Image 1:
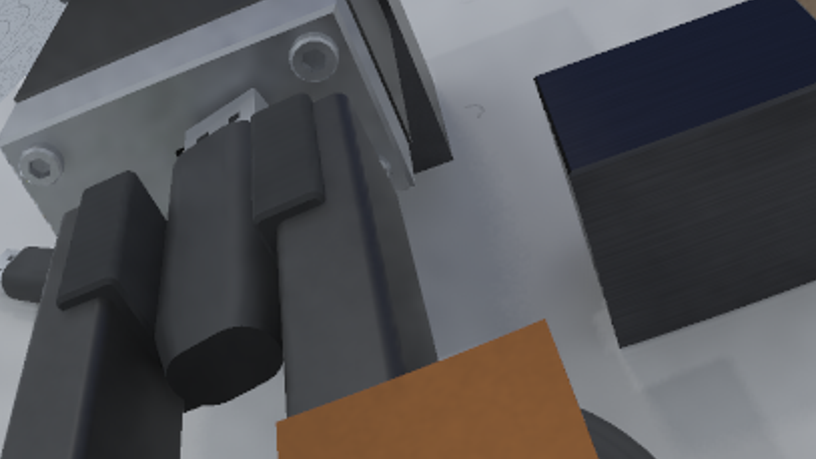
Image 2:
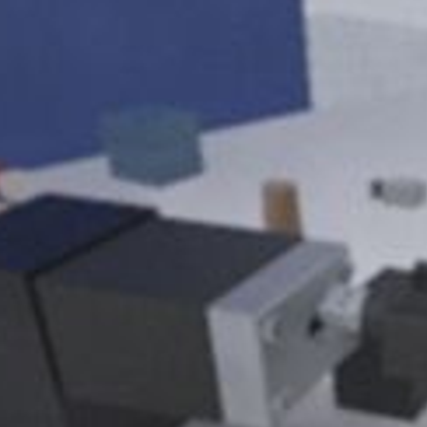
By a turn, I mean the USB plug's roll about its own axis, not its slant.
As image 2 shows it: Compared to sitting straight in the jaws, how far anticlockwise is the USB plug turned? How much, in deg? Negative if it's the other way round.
9
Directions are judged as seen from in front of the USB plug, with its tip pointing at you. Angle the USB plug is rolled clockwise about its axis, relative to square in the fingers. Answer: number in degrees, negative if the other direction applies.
9
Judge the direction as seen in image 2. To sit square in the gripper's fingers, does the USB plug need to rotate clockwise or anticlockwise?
Clockwise
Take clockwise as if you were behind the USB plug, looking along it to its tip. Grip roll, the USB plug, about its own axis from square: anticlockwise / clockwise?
Anticlockwise
